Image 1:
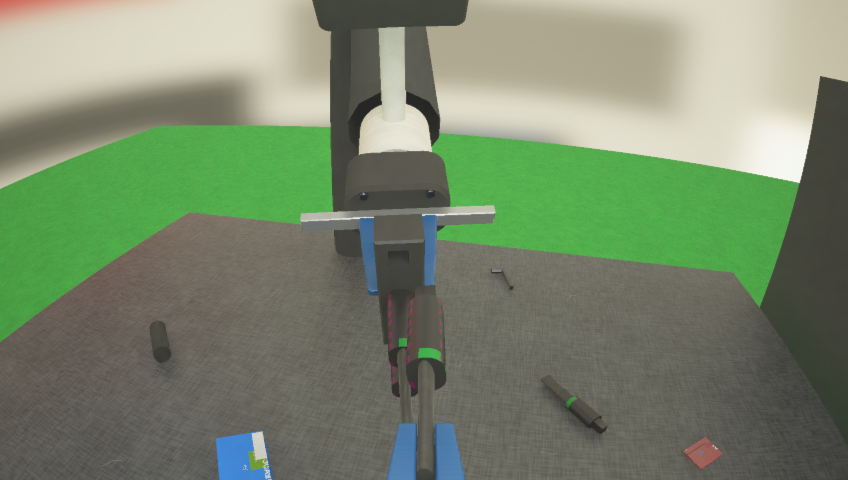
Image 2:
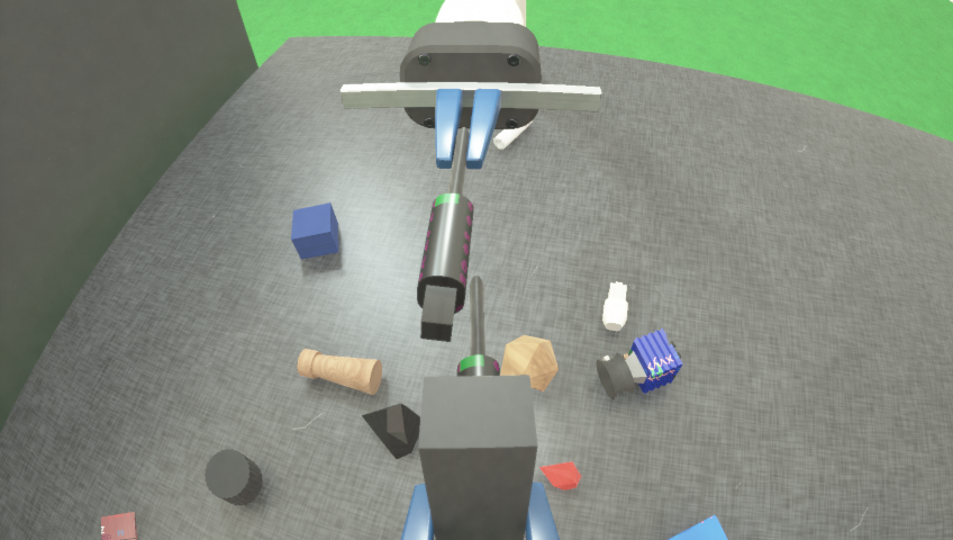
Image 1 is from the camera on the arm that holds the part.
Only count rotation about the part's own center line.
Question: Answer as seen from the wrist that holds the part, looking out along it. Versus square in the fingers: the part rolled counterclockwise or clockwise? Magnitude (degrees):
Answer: 6.8° counterclockwise
